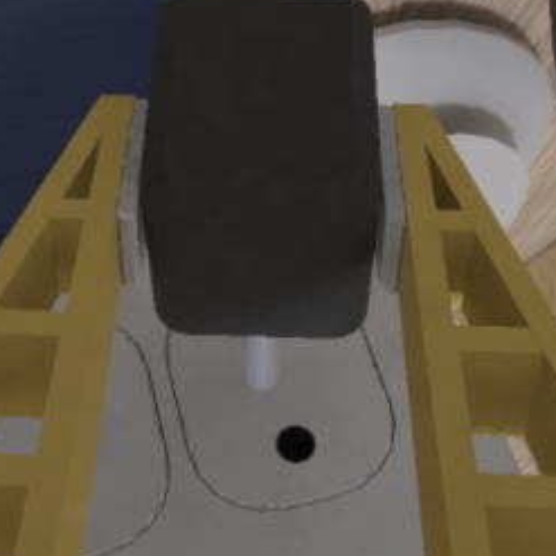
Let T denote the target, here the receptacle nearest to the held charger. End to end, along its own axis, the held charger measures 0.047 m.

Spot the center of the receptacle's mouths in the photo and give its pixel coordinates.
(276, 381)

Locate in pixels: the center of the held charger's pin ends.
(263, 310)

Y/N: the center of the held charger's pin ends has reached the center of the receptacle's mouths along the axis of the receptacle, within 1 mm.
no

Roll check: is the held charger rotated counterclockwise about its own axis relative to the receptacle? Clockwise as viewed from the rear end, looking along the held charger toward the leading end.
no

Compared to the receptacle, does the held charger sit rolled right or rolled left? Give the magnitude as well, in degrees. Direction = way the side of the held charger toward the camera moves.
left, 16 degrees

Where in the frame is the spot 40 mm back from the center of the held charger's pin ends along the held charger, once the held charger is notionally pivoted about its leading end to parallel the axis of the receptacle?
(255, 113)

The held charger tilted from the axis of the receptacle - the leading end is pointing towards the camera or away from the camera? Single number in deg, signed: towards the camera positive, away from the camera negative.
-1

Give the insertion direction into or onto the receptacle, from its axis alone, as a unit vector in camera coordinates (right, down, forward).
[0.06, 0.69, 0.72]

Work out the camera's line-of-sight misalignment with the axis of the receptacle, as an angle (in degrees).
28 degrees

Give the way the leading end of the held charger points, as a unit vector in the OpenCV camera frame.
[0.04, 0.68, 0.74]

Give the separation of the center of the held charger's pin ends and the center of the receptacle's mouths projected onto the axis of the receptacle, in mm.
12.4 mm

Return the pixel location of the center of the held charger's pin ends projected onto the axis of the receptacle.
(275, 334)

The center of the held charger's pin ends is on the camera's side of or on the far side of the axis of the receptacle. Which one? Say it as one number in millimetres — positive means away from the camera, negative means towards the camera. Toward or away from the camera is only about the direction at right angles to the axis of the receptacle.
3.6

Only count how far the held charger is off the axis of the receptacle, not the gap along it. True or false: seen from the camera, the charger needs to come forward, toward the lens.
True

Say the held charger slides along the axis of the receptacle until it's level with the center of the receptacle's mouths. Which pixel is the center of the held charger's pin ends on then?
(264, 358)

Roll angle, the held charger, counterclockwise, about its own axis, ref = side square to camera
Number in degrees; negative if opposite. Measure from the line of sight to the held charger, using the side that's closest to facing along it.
-1

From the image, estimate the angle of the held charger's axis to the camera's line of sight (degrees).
31 degrees
